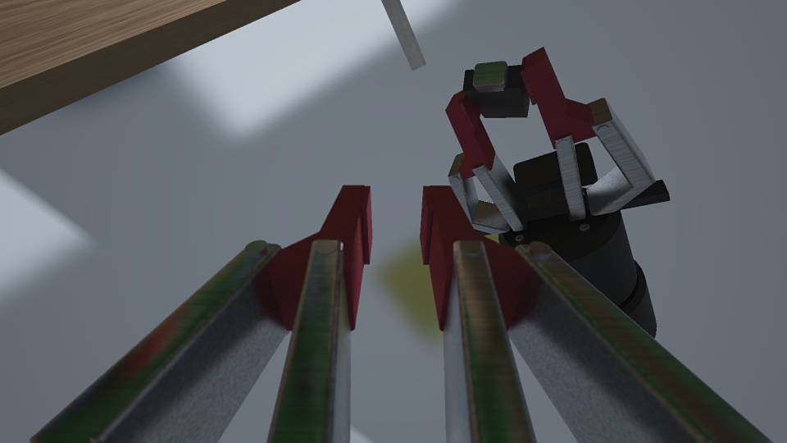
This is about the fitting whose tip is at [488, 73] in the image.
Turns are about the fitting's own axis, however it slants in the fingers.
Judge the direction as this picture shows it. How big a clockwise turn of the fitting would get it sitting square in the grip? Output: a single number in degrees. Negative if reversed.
-22
